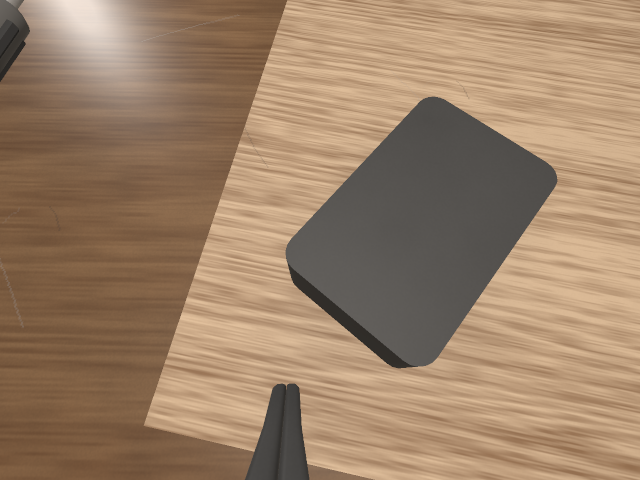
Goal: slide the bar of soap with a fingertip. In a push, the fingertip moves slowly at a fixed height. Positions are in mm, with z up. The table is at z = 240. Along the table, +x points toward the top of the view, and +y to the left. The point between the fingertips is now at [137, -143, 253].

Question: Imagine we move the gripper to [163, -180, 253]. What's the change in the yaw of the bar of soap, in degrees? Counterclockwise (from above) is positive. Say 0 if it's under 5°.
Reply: 8

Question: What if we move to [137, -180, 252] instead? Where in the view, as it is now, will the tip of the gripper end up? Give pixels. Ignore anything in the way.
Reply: [398, 388]

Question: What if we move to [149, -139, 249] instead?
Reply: [276, 351]

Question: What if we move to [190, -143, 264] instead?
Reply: [289, 227]

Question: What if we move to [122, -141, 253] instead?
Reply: [280, 439]

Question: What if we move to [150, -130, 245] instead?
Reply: [254, 348]

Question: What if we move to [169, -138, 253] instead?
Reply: [275, 294]

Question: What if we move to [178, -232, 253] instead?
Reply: [528, 269]
